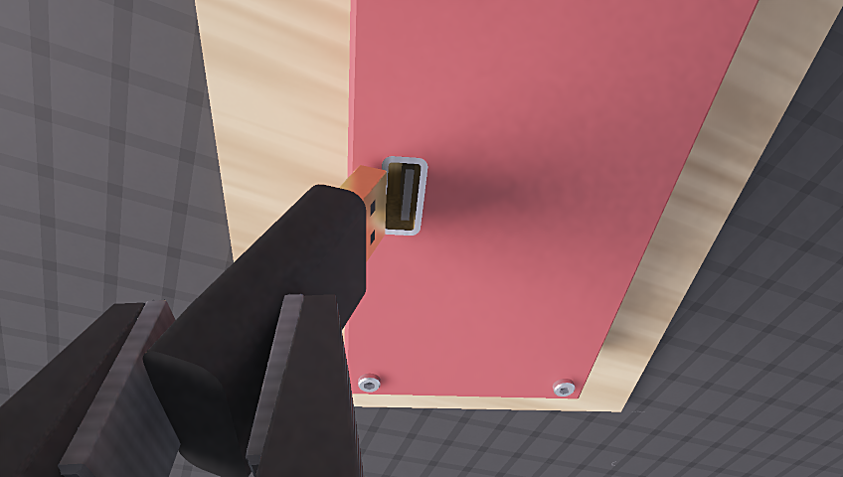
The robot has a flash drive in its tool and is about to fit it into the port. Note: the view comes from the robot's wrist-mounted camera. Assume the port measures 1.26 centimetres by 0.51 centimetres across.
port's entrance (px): (401, 197)
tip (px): (373, 200)
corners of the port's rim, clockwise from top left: (388, 161), (421, 164), (414, 230), (384, 229)
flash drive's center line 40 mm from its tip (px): (211, 406)
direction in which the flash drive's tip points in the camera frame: [0.30, -0.54, 0.78]
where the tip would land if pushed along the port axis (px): (373, 194)
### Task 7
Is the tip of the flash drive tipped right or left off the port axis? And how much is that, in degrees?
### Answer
right, 20°
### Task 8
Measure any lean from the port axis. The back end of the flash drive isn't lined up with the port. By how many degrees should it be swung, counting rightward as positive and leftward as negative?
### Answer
+20°
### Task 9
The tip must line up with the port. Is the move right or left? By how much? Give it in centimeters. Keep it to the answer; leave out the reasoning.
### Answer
right, 0.46 cm
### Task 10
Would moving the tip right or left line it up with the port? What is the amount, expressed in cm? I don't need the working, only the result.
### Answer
right, 0.46 cm
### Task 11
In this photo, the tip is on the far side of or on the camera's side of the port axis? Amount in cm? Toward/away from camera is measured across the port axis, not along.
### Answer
camera's side, 0.05 cm
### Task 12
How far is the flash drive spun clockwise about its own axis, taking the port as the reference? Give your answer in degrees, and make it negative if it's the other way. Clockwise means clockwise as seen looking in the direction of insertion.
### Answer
-2
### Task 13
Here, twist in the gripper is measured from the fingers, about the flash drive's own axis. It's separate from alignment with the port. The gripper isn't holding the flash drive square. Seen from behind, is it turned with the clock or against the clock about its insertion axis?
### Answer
It's turned with the clock.
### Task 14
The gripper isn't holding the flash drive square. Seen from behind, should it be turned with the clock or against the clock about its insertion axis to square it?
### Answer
It should be turned against the clock.
